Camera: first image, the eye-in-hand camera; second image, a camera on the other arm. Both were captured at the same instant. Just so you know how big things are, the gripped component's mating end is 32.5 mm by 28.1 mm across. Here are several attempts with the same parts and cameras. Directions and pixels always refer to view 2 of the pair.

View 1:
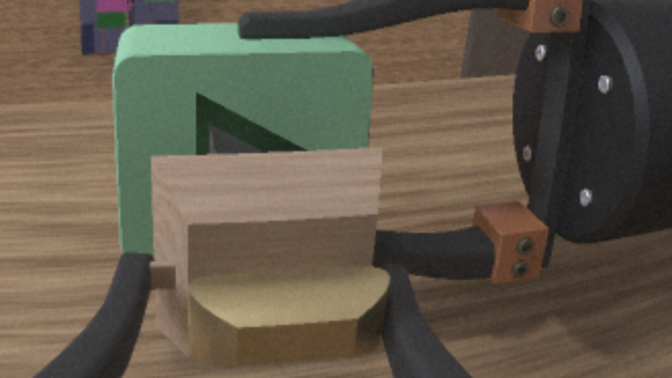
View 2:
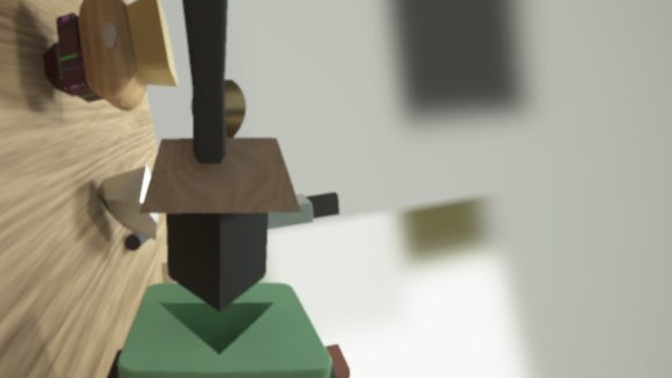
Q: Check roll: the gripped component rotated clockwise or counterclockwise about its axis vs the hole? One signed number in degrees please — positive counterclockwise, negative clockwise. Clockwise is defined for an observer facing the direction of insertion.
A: 0
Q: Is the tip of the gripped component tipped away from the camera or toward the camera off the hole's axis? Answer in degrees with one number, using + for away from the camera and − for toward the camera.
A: 0
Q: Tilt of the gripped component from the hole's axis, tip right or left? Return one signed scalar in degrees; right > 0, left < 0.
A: 0
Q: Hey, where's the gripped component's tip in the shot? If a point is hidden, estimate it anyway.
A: [217, 287]
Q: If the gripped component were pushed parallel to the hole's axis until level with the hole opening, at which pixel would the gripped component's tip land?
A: [217, 317]

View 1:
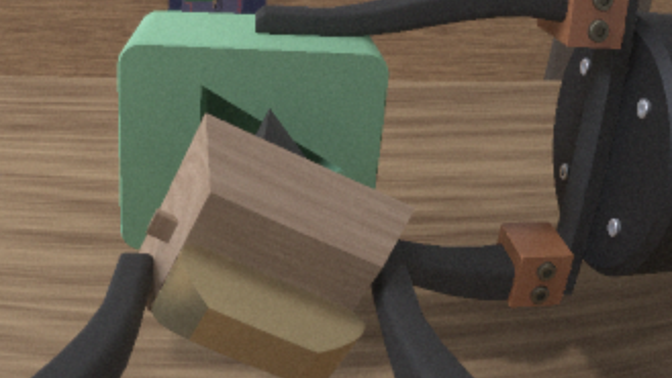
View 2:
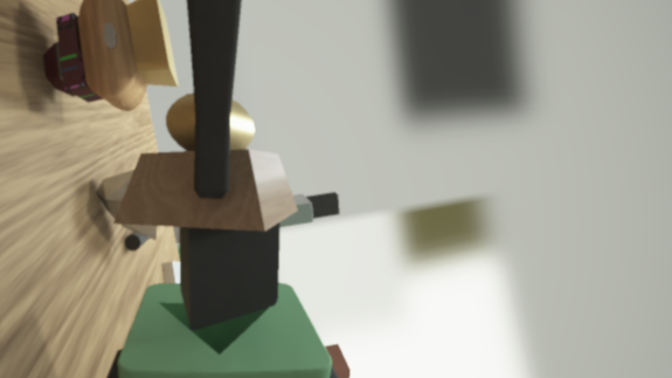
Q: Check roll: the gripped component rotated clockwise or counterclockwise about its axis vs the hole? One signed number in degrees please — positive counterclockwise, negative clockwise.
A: -22
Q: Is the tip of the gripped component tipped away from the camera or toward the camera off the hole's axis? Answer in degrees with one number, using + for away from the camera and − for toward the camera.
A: -4
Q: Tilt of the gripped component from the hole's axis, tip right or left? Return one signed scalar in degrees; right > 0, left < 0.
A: 0
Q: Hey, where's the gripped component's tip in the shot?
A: [216, 309]
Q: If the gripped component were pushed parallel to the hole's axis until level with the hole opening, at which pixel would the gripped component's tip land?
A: [216, 327]

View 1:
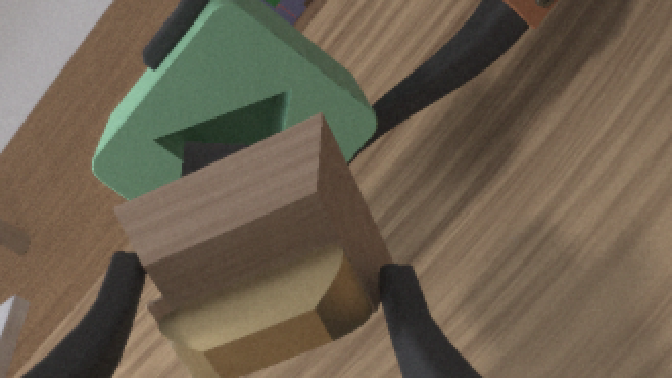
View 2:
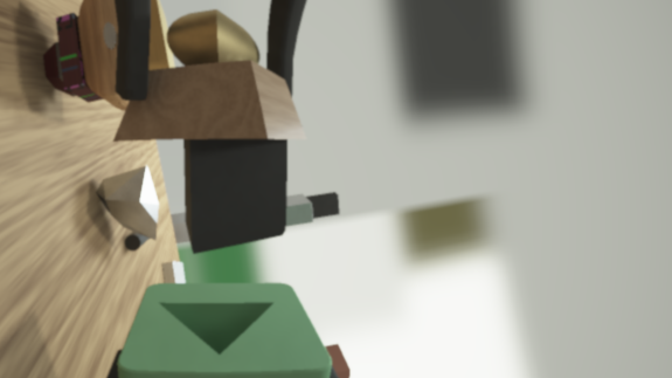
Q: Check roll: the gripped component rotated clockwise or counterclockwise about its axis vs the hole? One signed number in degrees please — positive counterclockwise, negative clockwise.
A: -24
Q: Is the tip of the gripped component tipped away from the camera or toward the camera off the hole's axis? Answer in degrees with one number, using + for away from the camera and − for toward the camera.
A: 0
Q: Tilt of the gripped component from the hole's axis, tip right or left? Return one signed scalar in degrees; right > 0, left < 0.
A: 0
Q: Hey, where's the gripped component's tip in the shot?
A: [221, 237]
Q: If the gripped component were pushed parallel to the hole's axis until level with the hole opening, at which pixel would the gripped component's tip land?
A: [220, 325]

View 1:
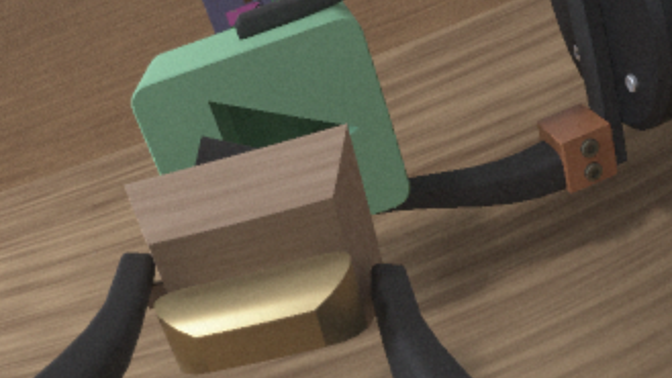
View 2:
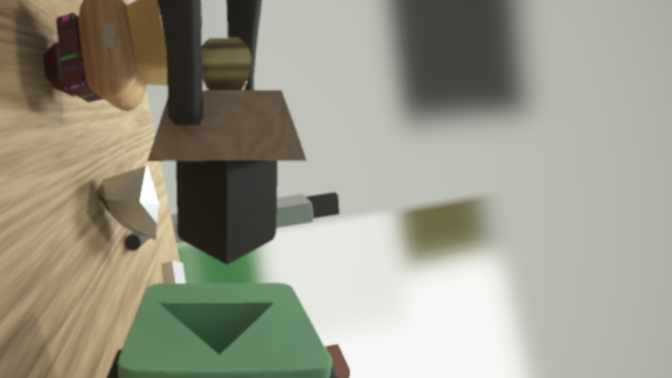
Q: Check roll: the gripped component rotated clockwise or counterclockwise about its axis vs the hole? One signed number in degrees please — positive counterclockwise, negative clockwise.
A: -3
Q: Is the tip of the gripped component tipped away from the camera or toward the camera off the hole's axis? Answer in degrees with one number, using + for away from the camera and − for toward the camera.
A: 0
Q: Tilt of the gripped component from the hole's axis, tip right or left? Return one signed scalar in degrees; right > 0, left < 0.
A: 0
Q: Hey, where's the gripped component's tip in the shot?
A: [226, 246]
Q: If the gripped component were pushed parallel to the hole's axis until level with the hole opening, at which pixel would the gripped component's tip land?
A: [225, 313]

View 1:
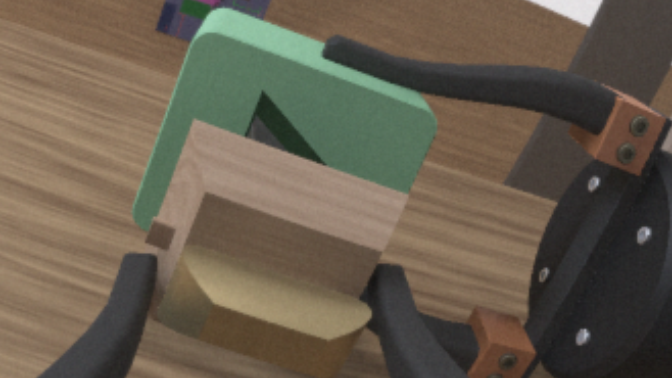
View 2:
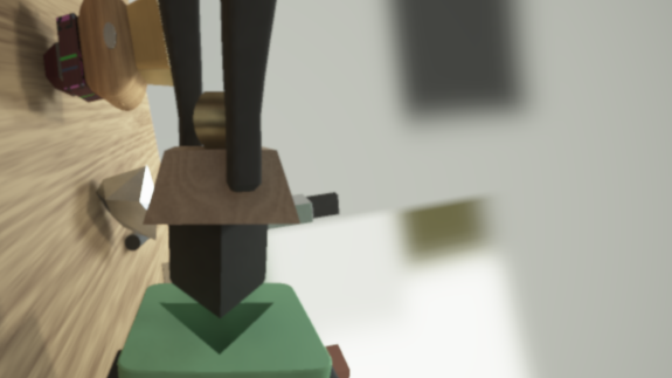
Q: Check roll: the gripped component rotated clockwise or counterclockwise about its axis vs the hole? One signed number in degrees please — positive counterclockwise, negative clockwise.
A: 0
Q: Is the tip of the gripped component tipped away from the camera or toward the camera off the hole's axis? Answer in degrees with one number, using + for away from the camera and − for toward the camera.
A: 1
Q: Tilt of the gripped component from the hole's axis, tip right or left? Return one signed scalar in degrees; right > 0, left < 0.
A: 0
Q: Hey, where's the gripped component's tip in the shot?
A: [218, 293]
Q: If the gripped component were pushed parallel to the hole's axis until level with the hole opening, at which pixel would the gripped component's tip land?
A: [218, 314]

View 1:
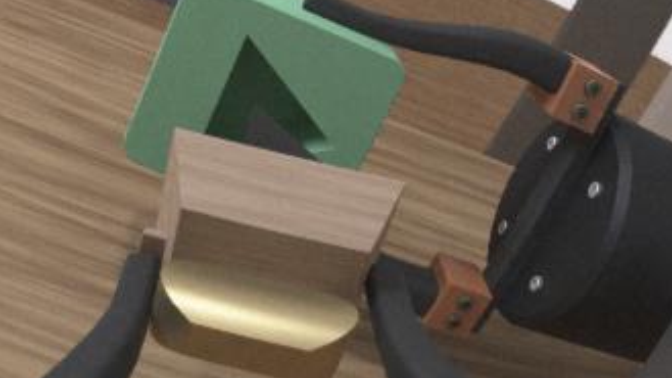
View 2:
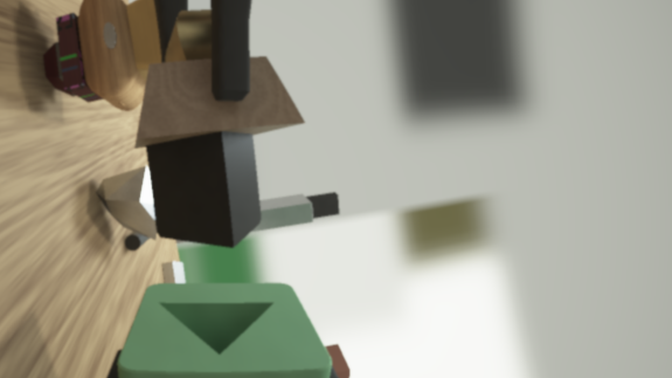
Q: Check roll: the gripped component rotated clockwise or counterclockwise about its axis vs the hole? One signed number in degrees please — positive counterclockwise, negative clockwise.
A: 11
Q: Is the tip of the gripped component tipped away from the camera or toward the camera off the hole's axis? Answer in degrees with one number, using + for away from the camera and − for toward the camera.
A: -3
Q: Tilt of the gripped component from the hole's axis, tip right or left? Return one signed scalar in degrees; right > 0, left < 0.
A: 6
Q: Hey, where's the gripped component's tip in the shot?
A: [217, 235]
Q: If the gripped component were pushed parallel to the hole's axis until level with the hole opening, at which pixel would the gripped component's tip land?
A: [216, 326]
